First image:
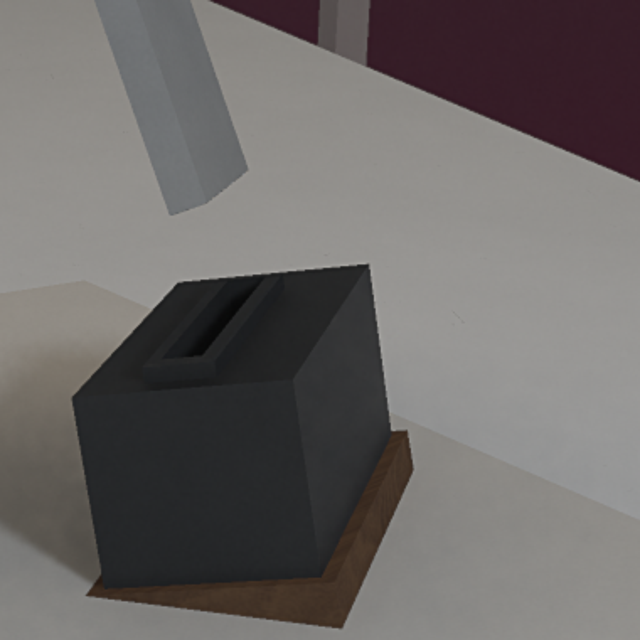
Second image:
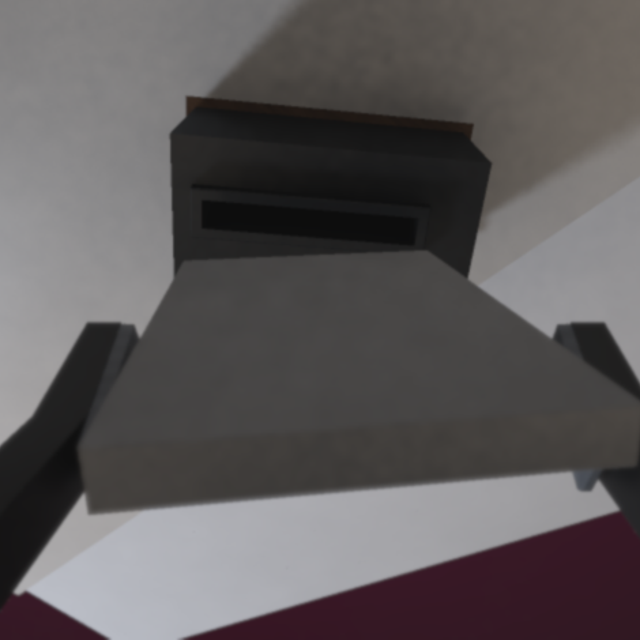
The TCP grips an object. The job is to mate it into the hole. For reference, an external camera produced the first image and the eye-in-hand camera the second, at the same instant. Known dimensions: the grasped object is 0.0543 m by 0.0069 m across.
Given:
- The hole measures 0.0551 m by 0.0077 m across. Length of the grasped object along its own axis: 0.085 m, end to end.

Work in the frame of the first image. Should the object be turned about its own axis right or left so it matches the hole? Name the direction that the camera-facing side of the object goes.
Left

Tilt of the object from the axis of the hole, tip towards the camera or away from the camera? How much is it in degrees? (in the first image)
7 degrees towards

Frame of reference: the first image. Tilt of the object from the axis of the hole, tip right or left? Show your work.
Tip at (211, 192)
30 mm back along its center line: (157, 36)
If it were straight, that would be at (187, 29)
The difference has a component of 30.4 px left
At about 5.53 px/mm, that's 30.4 / 5.53 = 5.5 mm
Its rear end leans asin(5.5 / 30) = 11° that way, so its tip points right
So: Right

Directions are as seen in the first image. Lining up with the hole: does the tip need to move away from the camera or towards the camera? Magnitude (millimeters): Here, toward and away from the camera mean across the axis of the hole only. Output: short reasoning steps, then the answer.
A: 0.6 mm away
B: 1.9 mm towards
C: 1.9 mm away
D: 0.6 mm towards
The first image: tip at (211, 192), hole at (215, 316)
The second image: tip at (308, 270), hole at (310, 223)
Let g be the gap along the axis, d the offset away from the first image's camera, and s the offset to the right in the first image
s ≈ 2.6 mm
In the first image it looks 22.6 mm out along the axis: 0.97 g + 0.24 d = 22.6
In the second image it looks 0.0 mm across the axis (right is positive): 0.98 d + 0.22 s = 0.0
Solving: g = 23.4 mm, d = -0.6 mm
So: A
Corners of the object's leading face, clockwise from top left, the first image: (169, 216), (215, 182), (249, 170), (207, 203)
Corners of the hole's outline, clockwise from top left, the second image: (201, 199), (419, 218), (414, 246), (201, 228)
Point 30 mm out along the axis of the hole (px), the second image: (308, 271)
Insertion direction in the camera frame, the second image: [-0.04, -0.47, 0.88]
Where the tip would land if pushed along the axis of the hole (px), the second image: (310, 233)
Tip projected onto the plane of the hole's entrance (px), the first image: (230, 314)

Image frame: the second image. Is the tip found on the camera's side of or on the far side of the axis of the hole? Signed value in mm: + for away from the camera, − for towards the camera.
2.7

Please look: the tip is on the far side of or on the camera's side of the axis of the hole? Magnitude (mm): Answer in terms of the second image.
2.7 mm to the far side

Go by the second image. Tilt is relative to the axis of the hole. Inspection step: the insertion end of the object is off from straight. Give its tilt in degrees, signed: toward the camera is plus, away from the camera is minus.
-12°
